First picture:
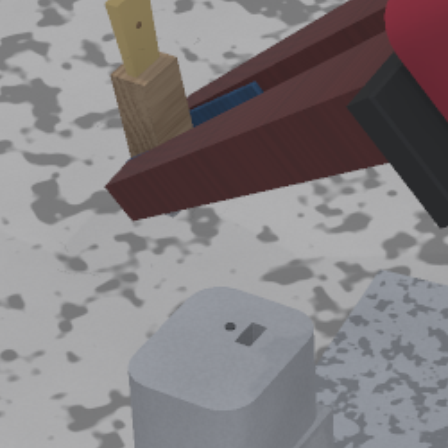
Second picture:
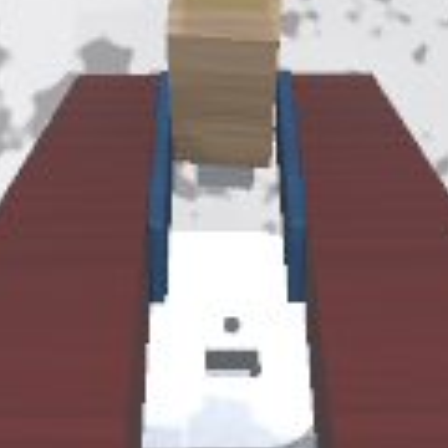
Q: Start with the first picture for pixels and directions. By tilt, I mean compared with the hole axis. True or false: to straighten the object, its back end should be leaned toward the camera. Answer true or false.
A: false

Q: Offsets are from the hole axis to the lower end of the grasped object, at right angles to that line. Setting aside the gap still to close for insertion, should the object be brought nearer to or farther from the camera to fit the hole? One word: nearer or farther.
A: nearer

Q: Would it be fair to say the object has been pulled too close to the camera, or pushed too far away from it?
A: pushed

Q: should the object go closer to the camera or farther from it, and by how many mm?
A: closer to the camera, 4 mm

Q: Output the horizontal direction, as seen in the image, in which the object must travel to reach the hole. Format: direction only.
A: right

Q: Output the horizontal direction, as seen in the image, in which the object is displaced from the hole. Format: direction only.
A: left

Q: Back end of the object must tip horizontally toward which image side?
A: Right
